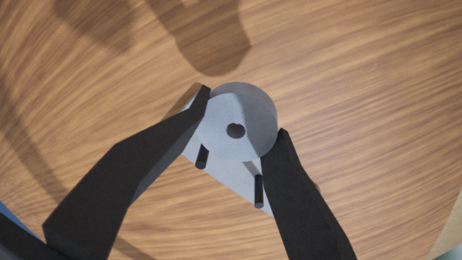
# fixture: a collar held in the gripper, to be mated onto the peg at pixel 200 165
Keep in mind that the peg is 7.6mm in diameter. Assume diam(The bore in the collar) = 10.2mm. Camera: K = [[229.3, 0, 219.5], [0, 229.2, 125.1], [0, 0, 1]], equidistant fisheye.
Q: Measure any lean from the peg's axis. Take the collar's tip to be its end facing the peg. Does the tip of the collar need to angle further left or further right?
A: Further left

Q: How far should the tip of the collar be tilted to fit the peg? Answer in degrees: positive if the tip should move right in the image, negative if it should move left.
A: -4°

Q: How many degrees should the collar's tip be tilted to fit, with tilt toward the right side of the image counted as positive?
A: -4°

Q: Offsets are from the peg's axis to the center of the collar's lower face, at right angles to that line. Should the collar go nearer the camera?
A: No

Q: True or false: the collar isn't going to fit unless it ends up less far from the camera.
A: False

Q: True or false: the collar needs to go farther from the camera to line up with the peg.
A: True

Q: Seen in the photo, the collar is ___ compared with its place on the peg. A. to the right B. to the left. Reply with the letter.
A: A

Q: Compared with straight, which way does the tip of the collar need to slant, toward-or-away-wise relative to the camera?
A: Away from the camera

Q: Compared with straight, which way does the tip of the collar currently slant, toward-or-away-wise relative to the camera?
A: Toward the camera
